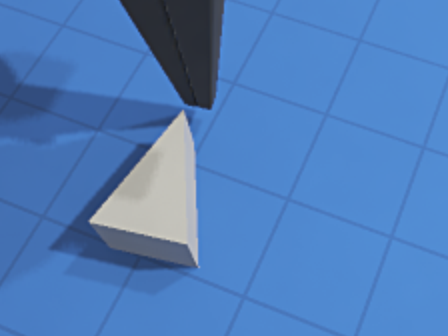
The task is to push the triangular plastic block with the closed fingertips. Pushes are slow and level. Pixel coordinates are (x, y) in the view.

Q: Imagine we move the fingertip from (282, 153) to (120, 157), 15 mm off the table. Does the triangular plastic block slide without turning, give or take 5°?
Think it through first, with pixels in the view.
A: In the view, it goes mostly left.
The center of mass is at (161, 204).
The push's line passes above the center of mass.
Pushing left, above the center of mass, turns it counterclockwise.
Answer: No.
